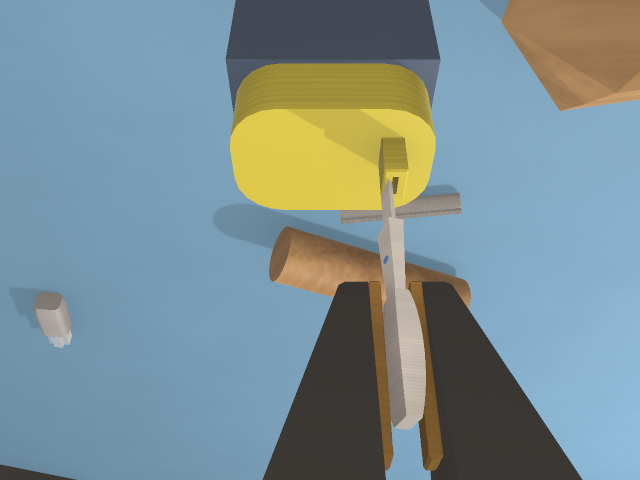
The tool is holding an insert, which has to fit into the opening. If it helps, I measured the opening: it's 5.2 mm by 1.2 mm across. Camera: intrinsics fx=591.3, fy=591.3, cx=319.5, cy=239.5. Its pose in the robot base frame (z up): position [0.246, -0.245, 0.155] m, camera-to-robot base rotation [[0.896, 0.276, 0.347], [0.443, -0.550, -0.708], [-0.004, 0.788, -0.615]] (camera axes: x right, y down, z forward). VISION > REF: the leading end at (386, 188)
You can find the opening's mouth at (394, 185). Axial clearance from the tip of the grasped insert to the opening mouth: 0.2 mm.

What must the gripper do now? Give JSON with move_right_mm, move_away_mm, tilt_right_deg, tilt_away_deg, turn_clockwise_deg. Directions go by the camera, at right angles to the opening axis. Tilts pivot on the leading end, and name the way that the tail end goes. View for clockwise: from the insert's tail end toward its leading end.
{"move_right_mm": 1.8, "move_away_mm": -0.3, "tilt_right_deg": 0, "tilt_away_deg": 0, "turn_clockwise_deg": -15}
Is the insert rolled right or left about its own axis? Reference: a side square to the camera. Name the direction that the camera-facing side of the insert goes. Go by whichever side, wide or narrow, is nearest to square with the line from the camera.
Right
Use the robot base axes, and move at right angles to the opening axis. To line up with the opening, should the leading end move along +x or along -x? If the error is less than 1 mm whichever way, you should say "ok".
+x
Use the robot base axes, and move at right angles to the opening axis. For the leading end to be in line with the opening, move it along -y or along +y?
+y
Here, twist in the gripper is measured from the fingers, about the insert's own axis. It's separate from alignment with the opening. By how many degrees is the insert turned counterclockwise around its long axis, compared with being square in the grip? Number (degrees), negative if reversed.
-14.5
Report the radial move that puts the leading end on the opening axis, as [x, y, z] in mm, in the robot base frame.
[1.3, 1.3, 0.0]
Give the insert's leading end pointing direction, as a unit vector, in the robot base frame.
[0.00, 0.00, -1.00]
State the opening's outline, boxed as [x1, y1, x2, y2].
[390, 177, 398, 193]
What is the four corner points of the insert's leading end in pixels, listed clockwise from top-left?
(388, 180), (391, 180), (384, 195), (380, 194)
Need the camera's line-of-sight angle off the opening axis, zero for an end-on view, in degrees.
47.2
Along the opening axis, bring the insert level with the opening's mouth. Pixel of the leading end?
(386, 187)
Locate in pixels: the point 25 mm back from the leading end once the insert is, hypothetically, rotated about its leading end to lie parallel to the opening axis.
(394, 287)
